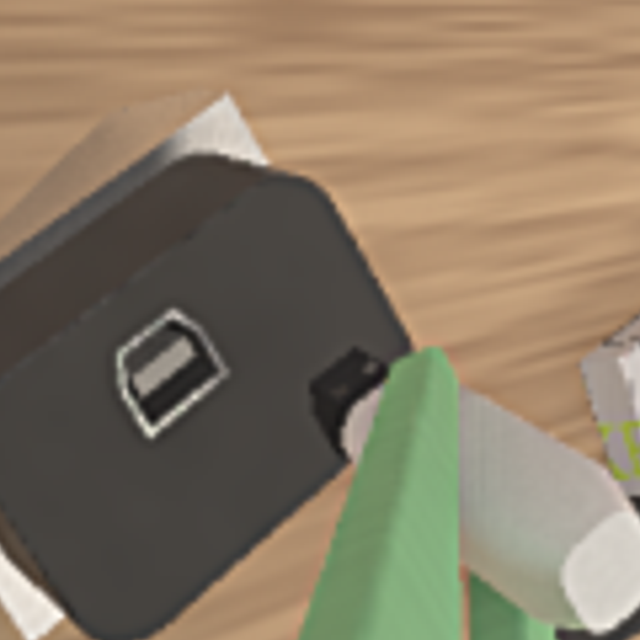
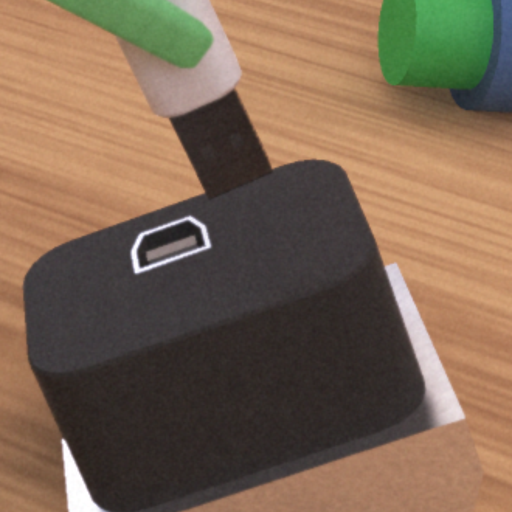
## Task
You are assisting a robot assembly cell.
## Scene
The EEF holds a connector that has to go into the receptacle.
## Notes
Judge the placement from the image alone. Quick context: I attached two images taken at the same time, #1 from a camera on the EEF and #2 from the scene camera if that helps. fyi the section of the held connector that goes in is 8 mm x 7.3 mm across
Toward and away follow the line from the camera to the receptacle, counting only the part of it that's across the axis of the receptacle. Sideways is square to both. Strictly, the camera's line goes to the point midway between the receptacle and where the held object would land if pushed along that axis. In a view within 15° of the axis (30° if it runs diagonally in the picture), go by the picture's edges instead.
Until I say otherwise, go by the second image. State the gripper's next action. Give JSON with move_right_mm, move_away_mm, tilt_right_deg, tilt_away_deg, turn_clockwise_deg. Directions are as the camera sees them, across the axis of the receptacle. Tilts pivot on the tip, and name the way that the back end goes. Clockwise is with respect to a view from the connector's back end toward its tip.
{"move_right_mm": -10.6, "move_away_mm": 9.8, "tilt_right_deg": 4, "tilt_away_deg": 0, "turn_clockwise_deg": 0}
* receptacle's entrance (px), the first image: (166, 368)
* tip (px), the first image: (348, 393)
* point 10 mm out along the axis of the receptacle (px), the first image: (208, 391)
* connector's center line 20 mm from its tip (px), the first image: (443, 457)
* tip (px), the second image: (237, 172)
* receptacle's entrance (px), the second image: (169, 242)
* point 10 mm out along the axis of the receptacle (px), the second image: (141, 175)
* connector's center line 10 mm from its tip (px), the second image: (203, 102)
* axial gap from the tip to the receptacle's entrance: 10.8 mm
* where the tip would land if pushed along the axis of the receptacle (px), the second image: (266, 248)
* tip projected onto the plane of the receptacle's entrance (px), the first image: (298, 369)
